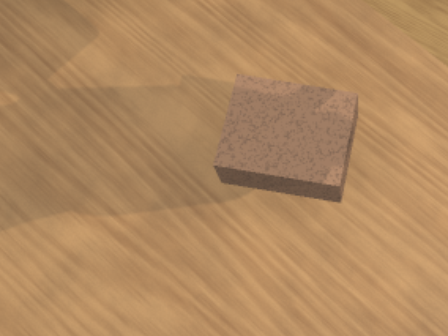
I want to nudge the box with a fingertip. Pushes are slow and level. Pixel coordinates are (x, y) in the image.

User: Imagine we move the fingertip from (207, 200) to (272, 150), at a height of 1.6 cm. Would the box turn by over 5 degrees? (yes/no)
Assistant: yes
